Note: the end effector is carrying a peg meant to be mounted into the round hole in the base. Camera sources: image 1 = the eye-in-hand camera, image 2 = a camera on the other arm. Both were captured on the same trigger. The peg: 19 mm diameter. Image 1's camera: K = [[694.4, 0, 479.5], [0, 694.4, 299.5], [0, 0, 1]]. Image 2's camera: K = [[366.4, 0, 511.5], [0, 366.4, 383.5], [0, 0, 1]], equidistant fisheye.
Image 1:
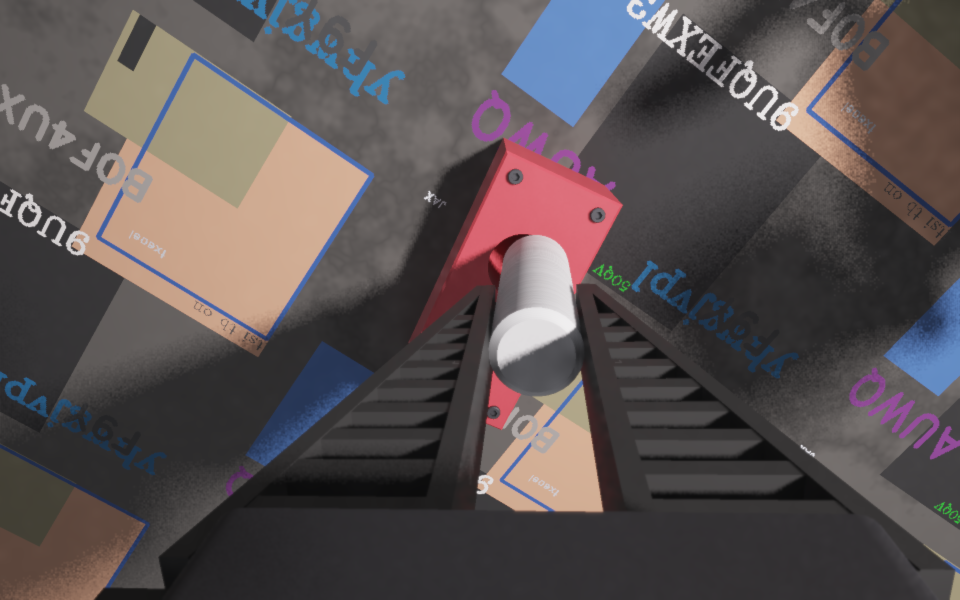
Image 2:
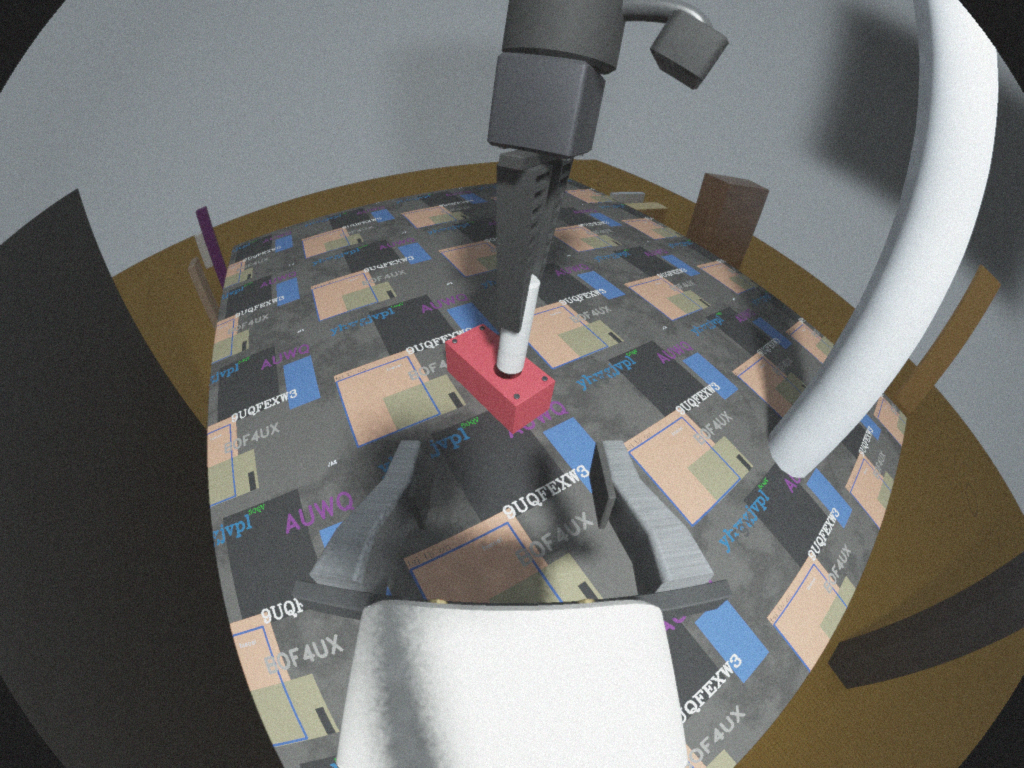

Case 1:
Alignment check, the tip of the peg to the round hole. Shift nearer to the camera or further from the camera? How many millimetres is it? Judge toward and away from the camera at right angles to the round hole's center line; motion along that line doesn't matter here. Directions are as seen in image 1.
1.8 mm further

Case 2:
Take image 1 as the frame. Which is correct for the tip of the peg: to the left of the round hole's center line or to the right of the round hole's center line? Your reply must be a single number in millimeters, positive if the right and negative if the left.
3.8

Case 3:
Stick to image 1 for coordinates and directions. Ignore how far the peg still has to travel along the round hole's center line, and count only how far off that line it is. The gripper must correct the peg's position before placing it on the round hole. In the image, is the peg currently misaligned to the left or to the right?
To the right

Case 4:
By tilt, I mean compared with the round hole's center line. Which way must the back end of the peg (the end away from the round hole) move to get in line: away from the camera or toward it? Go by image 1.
Away from the camera

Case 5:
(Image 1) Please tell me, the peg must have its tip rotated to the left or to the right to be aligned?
To the left.
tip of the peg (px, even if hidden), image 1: (535, 265)
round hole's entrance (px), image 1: (522, 267)
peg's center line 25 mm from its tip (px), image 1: (535, 290)
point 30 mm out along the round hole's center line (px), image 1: (528, 301)
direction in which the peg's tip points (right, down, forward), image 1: [0.07, -0.30, 0.95]
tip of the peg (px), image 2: (509, 366)
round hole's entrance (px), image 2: (507, 368)
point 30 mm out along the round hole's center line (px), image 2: (510, 336)
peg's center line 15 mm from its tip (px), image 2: (512, 349)
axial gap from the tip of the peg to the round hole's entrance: 6.6 mm
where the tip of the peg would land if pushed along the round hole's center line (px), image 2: (509, 373)
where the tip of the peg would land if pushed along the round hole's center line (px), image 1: (533, 259)
